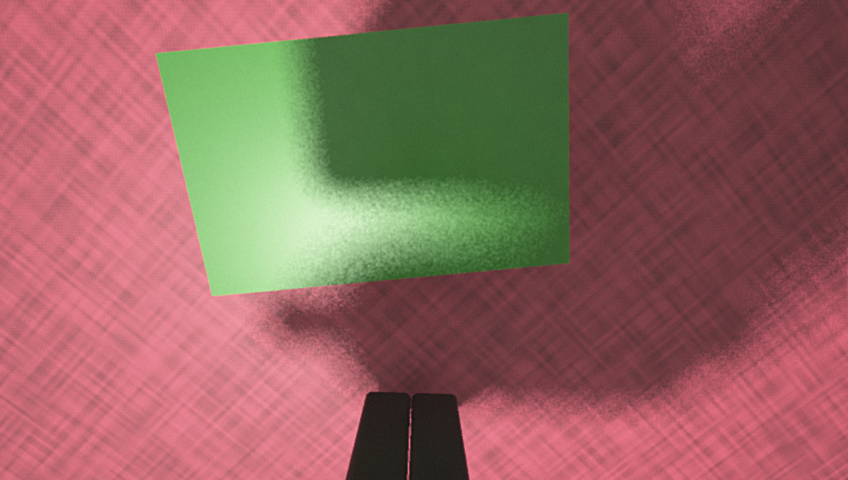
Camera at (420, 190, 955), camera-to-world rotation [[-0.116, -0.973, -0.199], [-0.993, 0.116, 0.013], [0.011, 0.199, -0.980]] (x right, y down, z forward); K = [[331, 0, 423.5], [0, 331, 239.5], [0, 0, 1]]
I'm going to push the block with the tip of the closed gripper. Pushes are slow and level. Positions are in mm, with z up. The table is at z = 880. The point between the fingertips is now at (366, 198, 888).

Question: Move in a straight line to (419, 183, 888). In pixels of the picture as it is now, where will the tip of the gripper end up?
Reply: (452, 174)

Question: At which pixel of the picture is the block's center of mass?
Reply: (383, 166)

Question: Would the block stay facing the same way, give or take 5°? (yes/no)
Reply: no

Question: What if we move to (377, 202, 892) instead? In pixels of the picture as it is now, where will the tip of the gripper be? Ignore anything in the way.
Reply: (388, 385)

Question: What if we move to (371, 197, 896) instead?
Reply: (412, 421)
